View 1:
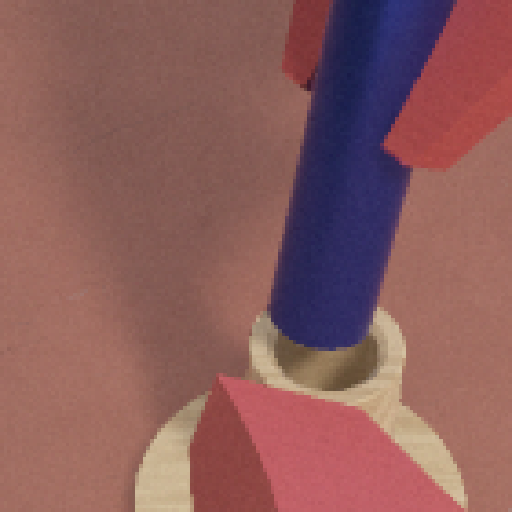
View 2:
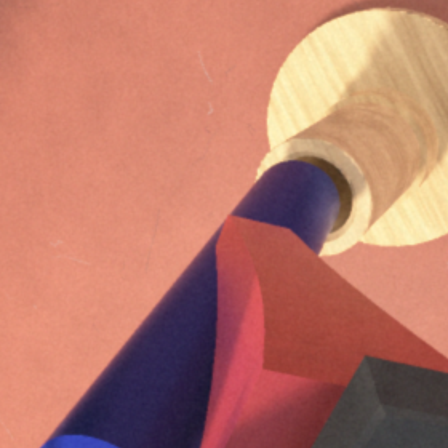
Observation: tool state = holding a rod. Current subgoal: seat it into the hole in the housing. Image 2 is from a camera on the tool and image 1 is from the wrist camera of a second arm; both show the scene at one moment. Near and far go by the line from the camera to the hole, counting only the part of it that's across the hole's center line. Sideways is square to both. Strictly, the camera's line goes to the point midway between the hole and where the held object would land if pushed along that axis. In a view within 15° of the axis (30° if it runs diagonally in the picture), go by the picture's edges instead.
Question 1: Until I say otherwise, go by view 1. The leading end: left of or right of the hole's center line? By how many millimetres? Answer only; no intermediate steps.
Left, 2 mm

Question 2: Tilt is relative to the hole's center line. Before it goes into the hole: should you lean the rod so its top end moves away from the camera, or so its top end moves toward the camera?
toward

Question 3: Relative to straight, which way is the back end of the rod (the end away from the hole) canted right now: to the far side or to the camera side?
Far side
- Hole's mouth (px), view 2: (309, 198)
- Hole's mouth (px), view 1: (326, 345)
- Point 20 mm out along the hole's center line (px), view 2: (274, 226)
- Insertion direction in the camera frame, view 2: [0.56, -0.33, 0.76]
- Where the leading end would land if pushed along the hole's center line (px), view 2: (308, 190)
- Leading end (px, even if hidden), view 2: (297, 198)
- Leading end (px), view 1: (318, 321)

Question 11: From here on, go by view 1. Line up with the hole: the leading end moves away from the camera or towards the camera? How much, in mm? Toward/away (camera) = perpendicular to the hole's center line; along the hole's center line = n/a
Towards, 1 mm
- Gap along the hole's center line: 6 mm
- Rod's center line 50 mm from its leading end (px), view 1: (367, 110)
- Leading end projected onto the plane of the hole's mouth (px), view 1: (316, 342)
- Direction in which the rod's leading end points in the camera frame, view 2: [0.39, -0.39, 0.83]
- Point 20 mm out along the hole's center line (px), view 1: (332, 277)
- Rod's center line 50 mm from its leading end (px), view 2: (230, 303)

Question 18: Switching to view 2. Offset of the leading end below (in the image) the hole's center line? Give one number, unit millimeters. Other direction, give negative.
-2

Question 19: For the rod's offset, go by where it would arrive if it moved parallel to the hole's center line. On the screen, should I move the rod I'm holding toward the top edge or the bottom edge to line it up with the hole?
bottom
